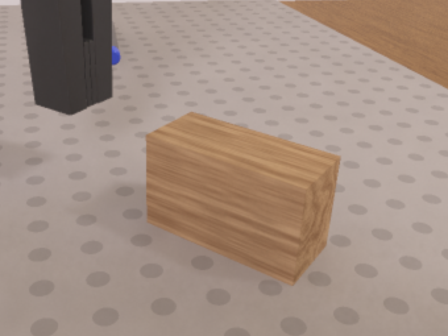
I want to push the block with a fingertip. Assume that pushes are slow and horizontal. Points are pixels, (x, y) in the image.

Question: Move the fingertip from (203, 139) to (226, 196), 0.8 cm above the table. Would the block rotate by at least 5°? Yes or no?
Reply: Yes
